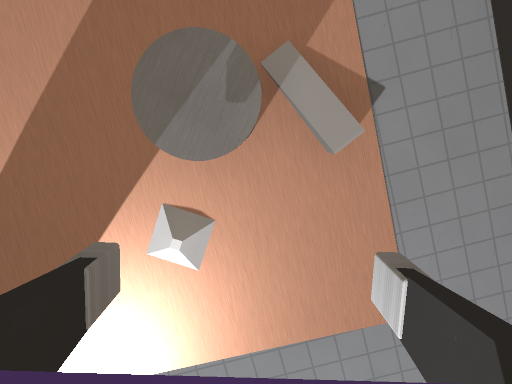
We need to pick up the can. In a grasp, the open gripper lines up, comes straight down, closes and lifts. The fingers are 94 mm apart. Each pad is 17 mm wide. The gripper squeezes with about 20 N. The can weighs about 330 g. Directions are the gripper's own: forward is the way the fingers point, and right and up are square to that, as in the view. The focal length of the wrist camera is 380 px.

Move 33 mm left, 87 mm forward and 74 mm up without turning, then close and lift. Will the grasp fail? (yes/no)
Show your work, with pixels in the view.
Open fingertips: [112, 87] and [278, 93]
Their height above the table: 97 mm
Way in: clear.
The fingers overlap it by 25 mm from their tips.
Width at the pads: 66 mm
Once gripped, the pads press on it head-on.
Weight: about 330 g
Center of mass: [209, 104], 5 mm horizontally from the middle of where it's gripped
The pads can hold that.
Answer: no

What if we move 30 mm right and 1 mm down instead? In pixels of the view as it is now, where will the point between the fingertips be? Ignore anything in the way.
[327, 278]

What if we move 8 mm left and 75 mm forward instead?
[235, 224]

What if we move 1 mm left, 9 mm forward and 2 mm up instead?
[245, 258]

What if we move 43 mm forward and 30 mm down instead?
[246, 298]
